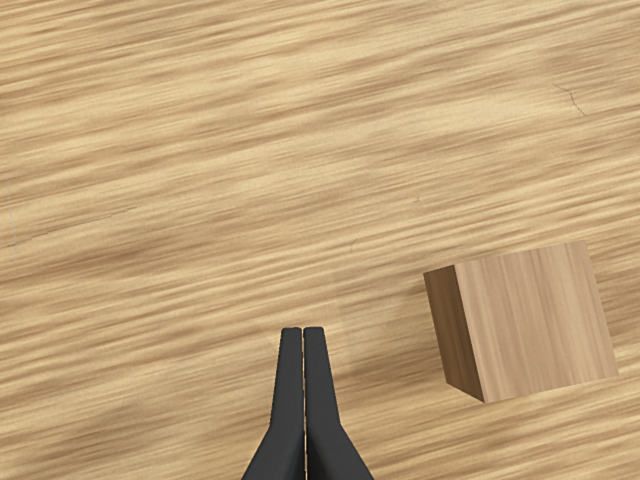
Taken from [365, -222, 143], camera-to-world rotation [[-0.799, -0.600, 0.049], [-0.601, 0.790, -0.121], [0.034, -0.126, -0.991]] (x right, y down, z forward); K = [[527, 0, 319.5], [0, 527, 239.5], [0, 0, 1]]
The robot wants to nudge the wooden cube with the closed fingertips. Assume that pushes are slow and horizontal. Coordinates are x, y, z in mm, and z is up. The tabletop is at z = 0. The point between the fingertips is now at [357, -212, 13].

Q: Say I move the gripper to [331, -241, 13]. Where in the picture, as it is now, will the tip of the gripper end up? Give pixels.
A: [460, 328]

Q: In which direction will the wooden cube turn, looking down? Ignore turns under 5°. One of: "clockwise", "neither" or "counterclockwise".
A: neither
